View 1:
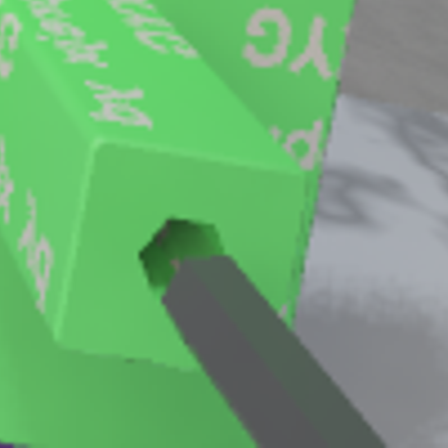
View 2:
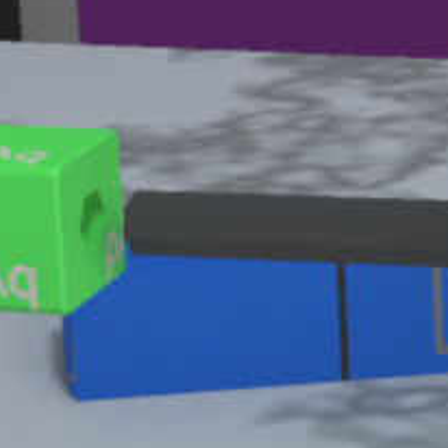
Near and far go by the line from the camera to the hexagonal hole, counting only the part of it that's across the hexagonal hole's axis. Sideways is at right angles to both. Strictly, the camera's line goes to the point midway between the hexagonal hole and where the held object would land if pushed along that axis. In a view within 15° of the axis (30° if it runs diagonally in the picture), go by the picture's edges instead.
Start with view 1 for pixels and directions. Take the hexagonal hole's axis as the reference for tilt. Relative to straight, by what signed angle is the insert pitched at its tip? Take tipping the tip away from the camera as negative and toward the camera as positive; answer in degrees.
+2°
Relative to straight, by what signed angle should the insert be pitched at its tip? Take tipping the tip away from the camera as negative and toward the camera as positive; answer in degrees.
-2°
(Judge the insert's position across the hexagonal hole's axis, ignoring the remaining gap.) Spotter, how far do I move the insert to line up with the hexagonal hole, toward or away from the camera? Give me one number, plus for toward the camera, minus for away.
-0.6 mm
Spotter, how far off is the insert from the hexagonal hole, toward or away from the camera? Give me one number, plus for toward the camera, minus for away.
+0.6 mm
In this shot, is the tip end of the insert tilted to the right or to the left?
It's tilted to the left.
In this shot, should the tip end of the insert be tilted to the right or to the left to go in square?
It should be tilted to the right.
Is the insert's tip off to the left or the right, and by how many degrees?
The left, 2°
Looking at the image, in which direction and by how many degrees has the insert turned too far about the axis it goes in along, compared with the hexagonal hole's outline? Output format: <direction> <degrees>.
counterclockwise 10
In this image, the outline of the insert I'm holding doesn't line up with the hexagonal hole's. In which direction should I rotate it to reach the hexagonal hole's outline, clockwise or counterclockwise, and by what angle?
Clockwise, 10°.
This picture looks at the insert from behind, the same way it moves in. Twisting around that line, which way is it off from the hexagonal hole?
Counterclockwise.
